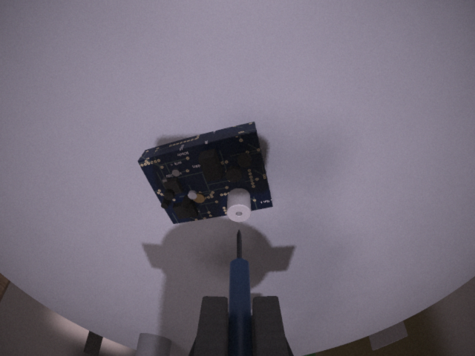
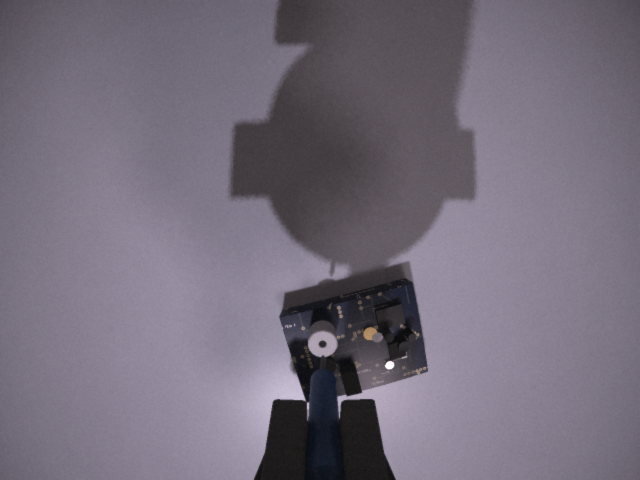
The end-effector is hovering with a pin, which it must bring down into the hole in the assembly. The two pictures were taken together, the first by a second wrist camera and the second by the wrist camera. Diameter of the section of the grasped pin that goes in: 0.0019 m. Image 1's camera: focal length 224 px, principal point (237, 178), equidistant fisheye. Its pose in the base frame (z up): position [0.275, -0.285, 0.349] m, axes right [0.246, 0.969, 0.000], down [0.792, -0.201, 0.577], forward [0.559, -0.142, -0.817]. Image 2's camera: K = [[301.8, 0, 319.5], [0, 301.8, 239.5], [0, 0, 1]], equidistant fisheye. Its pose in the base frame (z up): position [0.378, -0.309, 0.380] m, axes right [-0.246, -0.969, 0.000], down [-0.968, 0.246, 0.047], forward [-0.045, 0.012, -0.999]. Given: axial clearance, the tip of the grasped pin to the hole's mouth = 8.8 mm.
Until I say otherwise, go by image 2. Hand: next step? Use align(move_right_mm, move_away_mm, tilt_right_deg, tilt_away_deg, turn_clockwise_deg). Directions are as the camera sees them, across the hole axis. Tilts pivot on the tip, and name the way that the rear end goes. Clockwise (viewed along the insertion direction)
align(0.0, -0.2, 0, 0, 0)
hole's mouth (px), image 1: (238, 214)
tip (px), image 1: (239, 229)
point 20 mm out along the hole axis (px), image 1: (239, 253)
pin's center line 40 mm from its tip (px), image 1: (240, 331)
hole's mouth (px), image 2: (322, 344)
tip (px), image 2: (322, 355)
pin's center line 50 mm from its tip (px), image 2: (324, 469)
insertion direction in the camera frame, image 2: [0.00, -0.05, 1.00]
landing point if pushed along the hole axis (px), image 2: (322, 344)
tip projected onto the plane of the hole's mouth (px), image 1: (238, 213)
